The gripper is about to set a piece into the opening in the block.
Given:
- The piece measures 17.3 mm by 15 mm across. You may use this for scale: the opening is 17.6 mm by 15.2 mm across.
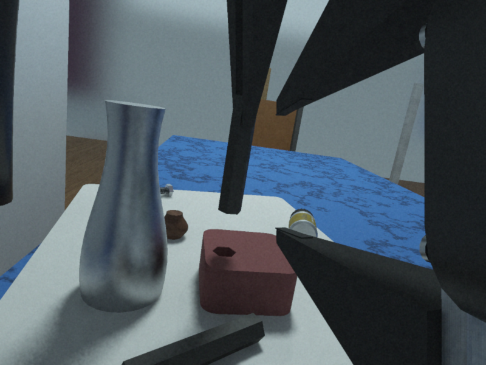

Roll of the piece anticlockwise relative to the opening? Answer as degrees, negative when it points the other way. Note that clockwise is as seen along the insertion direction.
8
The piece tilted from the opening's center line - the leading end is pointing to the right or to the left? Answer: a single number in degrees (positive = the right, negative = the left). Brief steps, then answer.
Leading end at [229, 210]
50 mm back along its center line: [240, 142]
If it were straight, that would be at [239, 142]
The difference has a component of 0.8 px to the right
At about 1.45 px/mm, that's 0.8 / 1.45 = 0.6 mm
Its top leans asin(0.6 / 50) = 1° that way, so its leading end points to the left
Answer: -1
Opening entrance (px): [224, 251]
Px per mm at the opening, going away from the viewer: 0.6
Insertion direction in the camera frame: [-0.15, 0.96, 0.23]
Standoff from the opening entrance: 30.3 mm
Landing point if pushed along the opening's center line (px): [223, 249]
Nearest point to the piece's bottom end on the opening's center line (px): [230, 212]
